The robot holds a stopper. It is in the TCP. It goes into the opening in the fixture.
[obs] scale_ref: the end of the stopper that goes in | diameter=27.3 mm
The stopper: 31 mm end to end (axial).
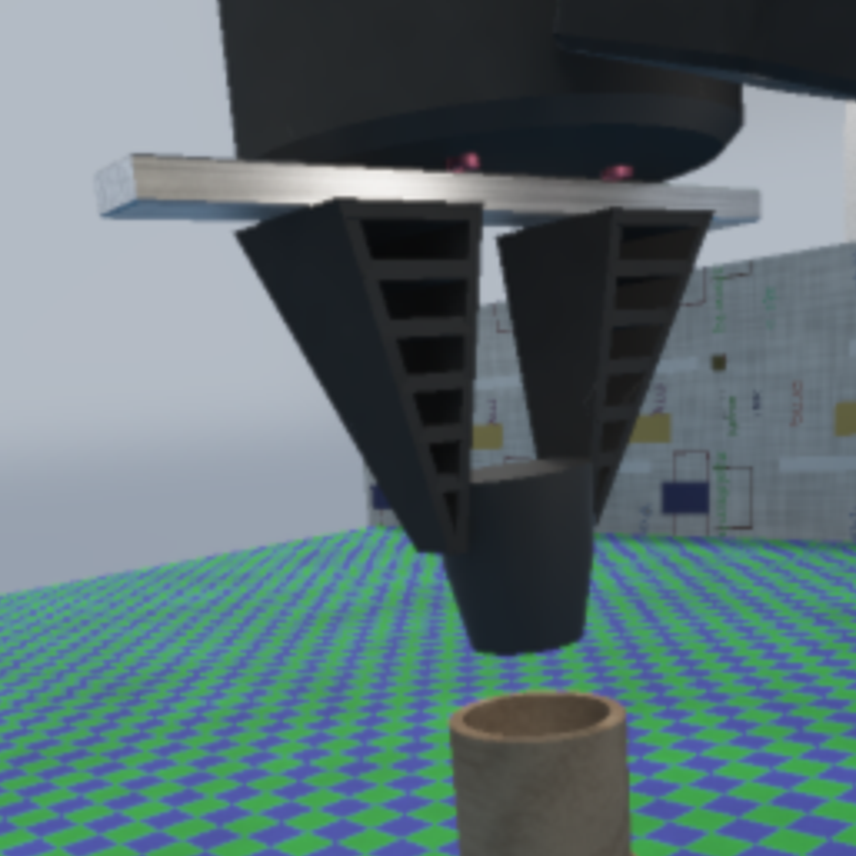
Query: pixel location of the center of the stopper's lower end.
[527, 639]

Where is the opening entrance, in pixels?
[536, 713]

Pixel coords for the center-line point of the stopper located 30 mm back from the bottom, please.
[509, 475]

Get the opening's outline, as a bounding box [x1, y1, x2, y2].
[462, 693, 610, 736]

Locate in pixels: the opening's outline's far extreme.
[535, 694]

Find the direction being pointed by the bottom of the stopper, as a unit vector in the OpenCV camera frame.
[0.13, 0.95, 0.29]

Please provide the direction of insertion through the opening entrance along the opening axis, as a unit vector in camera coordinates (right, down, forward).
[0.09, 0.96, 0.26]

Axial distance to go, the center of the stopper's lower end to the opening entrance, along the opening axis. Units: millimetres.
14.9 mm

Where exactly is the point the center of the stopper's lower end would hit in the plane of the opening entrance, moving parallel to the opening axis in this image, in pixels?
[531, 717]

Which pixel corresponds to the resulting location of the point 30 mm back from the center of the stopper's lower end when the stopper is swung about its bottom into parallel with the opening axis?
[517, 474]

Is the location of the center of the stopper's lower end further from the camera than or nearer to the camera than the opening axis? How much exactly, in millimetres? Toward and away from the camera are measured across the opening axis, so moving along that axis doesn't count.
Can't tell exactly from this view: probably between 11.0 mm nearer and 1.0 mm nearer. A closer look or another angle would help.

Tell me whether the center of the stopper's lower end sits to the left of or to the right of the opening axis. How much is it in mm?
Left, 0.9 mm

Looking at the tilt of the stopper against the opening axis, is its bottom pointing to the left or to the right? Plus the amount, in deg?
Right, 3°
